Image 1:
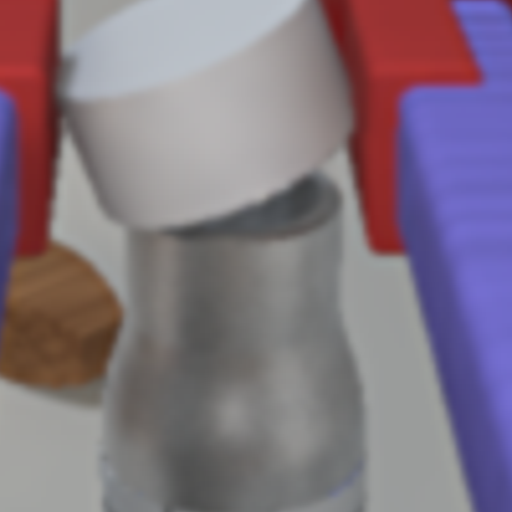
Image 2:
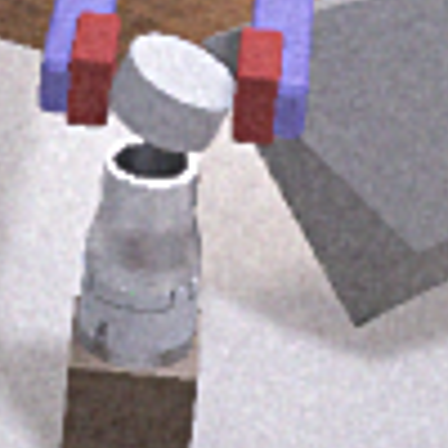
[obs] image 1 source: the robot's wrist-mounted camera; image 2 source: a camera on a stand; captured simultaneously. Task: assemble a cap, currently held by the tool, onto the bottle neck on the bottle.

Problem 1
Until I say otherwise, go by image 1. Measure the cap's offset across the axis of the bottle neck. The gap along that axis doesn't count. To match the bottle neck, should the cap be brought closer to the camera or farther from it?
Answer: Farther
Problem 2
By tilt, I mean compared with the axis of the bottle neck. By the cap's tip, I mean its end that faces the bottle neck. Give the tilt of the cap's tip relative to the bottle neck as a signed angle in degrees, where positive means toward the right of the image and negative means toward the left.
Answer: +21°
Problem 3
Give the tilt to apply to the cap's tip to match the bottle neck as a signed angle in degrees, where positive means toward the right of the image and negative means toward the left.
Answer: -21°
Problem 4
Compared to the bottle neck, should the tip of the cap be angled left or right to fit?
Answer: Left.
